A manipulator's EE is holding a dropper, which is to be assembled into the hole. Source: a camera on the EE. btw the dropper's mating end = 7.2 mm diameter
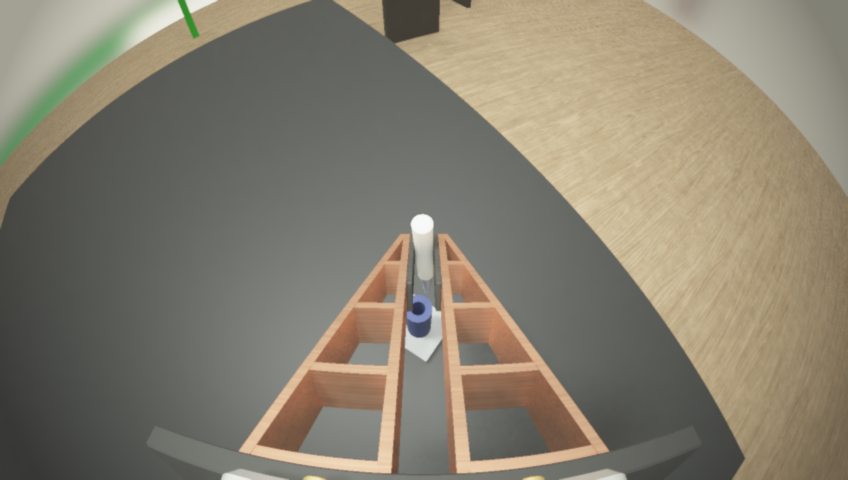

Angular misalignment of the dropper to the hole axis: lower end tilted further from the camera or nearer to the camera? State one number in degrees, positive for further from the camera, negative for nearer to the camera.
3
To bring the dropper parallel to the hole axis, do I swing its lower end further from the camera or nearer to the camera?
Nearer
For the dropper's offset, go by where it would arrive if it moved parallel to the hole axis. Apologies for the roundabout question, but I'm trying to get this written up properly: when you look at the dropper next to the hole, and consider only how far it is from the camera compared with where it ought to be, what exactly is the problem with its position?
It's too far from the camera
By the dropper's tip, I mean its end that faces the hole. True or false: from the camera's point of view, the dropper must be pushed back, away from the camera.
False
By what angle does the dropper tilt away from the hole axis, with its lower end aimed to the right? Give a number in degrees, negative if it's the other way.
2
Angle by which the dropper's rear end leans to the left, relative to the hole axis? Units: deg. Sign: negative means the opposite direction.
2
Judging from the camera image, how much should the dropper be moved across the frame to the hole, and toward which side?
5.6 mm toward the left
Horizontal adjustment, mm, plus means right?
-5.6 mm
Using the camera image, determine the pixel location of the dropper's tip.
(427, 294)
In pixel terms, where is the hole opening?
(418, 308)
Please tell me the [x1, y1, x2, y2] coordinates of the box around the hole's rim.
[410, 301, 425, 315]
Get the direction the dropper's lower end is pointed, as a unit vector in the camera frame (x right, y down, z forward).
[0.03, 0.44, 0.90]
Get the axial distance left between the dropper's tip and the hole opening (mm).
1.0 mm
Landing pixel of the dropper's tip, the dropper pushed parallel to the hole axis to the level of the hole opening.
(427, 295)
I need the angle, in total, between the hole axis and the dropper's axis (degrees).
3 deg
